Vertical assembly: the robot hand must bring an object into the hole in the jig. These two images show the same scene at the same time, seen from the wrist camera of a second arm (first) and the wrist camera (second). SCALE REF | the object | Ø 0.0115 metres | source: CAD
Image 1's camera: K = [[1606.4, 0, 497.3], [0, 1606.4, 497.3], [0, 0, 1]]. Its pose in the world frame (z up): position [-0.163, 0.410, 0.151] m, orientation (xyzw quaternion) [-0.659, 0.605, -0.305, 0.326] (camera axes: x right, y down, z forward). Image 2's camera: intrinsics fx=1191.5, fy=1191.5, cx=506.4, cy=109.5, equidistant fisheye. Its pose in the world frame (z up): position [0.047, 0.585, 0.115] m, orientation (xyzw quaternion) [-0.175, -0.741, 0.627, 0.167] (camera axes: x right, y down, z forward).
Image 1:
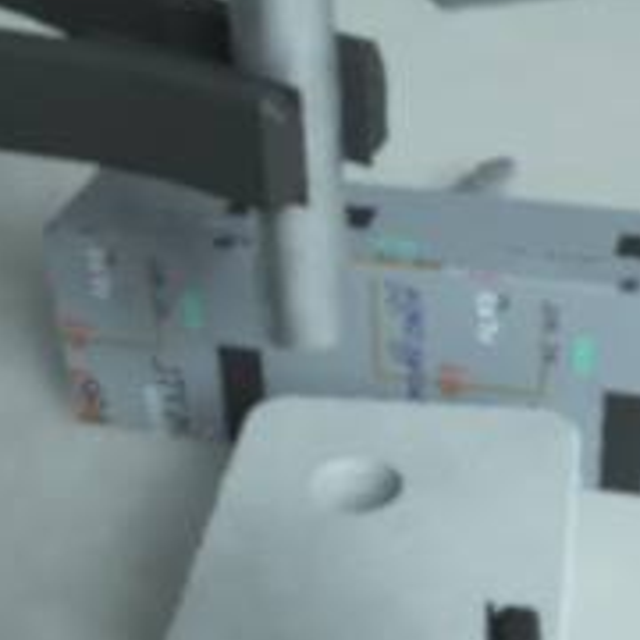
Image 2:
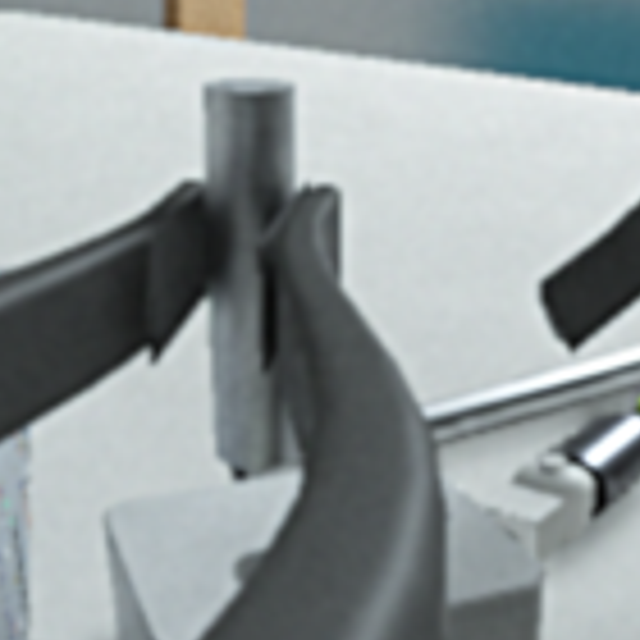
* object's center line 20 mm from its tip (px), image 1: (294, 180)
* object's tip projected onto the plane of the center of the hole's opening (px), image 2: (266, 593)
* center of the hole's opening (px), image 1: (356, 485)
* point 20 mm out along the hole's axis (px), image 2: (267, 444)
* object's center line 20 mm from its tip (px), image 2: (253, 306)
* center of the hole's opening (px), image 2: (274, 569)
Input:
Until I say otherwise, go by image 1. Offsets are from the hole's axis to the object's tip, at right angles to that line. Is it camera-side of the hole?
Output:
No.
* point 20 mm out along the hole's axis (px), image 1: (348, 355)
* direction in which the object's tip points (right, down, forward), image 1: [-0.01, 0.80, 0.60]
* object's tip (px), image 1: (305, 326)
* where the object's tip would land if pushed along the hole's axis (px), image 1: (316, 469)
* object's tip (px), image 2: (258, 451)
